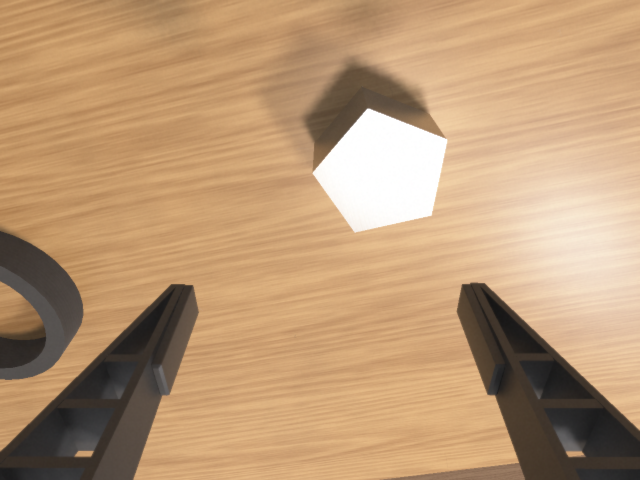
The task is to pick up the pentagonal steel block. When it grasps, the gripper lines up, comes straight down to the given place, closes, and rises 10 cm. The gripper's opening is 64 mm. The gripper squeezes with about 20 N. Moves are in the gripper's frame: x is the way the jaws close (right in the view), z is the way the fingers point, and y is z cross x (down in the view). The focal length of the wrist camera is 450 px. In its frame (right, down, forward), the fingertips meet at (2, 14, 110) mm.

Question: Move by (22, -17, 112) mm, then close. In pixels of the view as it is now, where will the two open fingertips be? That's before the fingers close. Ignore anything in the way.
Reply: (302, 103) and (450, 102)

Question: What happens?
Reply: It slips out as the fingers close.

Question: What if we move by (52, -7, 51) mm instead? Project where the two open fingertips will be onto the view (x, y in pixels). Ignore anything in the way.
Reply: (385, 183) and (581, 181)

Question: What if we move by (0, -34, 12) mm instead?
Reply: (186, 148) and (467, 145)

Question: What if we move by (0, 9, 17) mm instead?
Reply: (215, 283) and (439, 282)

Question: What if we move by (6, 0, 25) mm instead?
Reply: (237, 243) and (457, 242)

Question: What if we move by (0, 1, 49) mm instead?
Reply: (232, 207) and (421, 206)
